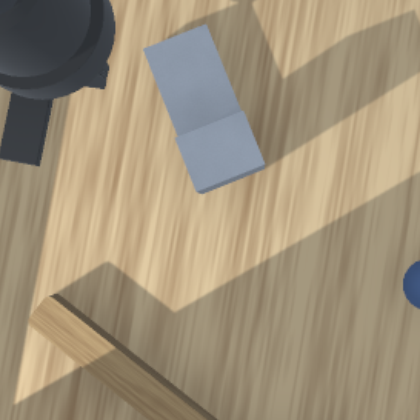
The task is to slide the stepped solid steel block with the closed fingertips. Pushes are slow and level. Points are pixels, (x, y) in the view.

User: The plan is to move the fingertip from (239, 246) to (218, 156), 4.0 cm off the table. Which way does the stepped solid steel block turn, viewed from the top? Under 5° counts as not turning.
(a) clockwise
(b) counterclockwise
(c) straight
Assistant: c
